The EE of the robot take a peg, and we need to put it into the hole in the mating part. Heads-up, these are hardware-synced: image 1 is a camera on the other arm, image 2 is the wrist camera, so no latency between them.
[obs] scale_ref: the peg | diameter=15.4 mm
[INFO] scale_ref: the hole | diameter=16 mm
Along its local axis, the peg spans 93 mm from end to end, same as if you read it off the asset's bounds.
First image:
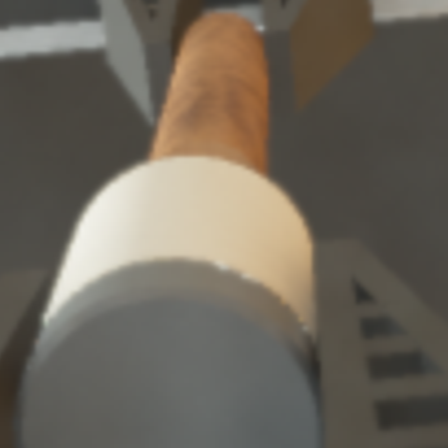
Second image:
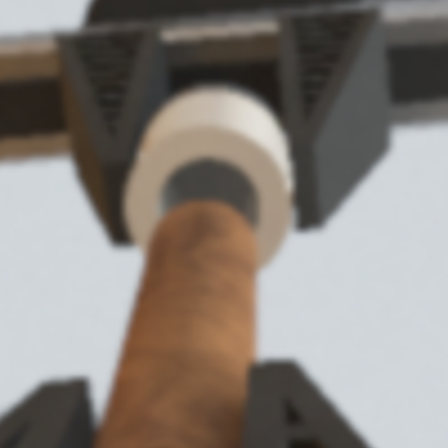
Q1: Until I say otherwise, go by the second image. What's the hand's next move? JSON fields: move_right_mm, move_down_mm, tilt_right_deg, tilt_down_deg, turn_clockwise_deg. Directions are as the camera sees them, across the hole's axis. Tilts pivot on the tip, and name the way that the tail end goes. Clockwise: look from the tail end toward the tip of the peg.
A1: {"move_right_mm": 0.0, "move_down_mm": -0.2, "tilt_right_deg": 0, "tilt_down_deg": 0, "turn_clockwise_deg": 0}
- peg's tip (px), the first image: (204, 200)
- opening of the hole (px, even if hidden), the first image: (193, 271)
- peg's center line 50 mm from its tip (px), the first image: (217, 108)
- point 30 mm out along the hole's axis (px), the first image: (204, 193)
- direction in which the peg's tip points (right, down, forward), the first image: [0.06, 0.34, -0.94]
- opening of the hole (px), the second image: (209, 208)
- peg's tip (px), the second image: (203, 255)
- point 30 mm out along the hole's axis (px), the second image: (202, 257)
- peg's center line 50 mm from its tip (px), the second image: (187, 371)
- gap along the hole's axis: 27.6 mm
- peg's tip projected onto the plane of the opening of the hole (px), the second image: (209, 210)
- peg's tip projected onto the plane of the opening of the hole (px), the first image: (194, 273)
